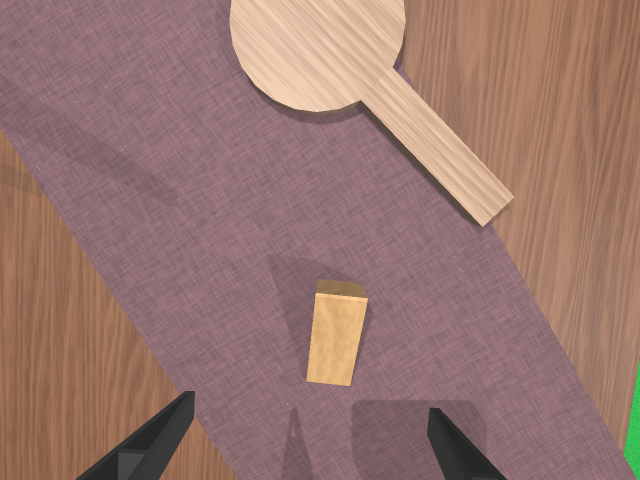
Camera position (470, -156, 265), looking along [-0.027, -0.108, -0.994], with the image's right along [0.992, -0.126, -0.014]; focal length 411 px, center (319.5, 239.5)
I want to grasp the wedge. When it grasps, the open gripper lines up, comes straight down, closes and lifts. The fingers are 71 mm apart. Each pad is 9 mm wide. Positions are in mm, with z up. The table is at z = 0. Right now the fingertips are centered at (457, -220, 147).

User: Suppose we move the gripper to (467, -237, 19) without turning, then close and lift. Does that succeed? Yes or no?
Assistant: Yes

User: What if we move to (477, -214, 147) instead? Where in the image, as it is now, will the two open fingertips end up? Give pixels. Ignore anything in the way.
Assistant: (257, 377) and (493, 393)

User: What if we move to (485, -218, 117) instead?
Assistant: (291, 350) and (481, 362)

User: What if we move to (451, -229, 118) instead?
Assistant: (206, 390) and (394, 403)

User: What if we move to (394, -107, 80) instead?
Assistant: (62, 101) and (222, 111)

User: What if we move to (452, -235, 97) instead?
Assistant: (224, 379) and (389, 390)

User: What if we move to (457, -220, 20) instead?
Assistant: (260, 298) and (376, 306)
